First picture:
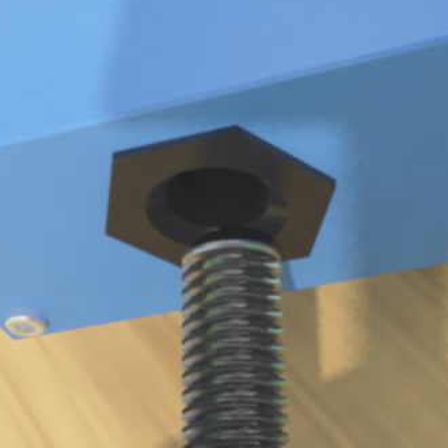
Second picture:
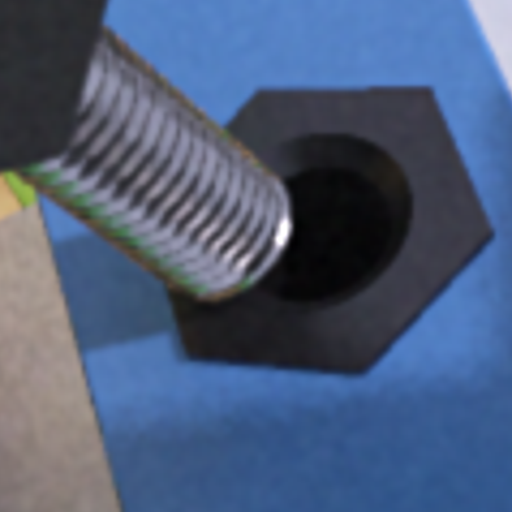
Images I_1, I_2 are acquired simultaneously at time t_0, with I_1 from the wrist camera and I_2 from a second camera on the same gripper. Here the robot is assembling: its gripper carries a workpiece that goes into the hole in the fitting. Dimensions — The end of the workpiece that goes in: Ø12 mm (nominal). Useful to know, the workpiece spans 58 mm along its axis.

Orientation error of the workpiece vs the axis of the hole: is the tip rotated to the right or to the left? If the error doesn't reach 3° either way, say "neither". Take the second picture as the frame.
Right
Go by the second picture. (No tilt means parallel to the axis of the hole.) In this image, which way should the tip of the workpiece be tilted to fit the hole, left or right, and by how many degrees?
Left, 12 degrees
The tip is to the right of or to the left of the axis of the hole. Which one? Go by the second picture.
Left
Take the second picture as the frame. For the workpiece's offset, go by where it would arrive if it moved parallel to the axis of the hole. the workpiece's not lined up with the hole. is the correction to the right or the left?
to the right
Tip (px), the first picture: (231, 257)
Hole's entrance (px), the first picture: (216, 211)
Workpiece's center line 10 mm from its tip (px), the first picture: (233, 340)
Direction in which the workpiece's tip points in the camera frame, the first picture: [-0.05, -0.87, 0.49]
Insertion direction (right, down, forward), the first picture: [0.00, -0.75, 0.66]
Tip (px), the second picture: (225, 235)
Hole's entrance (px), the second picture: (307, 222)
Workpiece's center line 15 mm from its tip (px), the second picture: (128, 156)
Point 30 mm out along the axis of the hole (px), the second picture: (192, 3)
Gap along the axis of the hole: 2.3 mm
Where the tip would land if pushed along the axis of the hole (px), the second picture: (233, 248)
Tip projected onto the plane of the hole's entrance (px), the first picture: (232, 240)
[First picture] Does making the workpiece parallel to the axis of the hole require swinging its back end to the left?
Yes
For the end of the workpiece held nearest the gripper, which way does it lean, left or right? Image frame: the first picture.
right
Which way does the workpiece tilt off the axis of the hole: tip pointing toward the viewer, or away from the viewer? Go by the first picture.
Toward
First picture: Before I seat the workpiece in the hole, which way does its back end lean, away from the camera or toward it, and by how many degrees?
Away from the camera, by 11 degrees.
